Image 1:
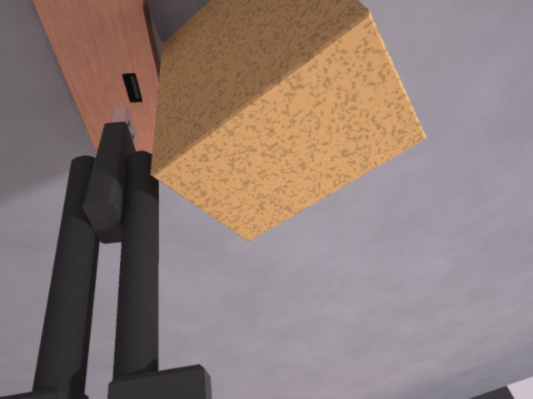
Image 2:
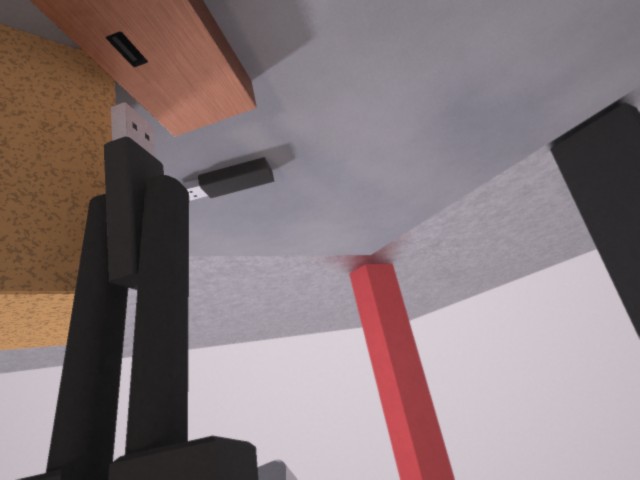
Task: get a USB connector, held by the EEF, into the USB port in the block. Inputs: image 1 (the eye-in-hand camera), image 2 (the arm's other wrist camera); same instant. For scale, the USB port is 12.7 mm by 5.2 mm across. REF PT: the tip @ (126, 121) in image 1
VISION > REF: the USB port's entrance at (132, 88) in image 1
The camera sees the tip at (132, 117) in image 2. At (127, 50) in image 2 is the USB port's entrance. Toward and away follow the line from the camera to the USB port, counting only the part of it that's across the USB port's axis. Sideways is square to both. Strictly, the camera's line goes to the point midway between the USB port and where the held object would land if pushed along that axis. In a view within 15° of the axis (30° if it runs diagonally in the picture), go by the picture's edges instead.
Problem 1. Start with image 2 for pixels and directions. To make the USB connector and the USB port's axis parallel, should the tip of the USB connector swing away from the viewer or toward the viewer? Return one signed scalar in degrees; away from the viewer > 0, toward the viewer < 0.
0
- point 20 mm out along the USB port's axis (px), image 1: (127, 115)
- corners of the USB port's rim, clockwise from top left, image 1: (121, 73), (135, 72), (143, 102), (129, 102)
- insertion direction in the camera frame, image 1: [-0.17, -0.71, 0.68]
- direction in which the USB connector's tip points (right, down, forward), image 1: [-0.17, -0.71, 0.68]
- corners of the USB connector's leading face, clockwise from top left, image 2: (109, 106), (125, 101), (153, 126), (139, 131)
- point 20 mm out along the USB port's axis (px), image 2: (131, 105)
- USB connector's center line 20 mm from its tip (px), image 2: (136, 180)
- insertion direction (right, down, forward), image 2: [-0.21, -0.92, 0.34]
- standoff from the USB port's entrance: 24 mm
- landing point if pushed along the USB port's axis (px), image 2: (127, 50)
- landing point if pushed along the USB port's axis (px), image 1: (132, 88)
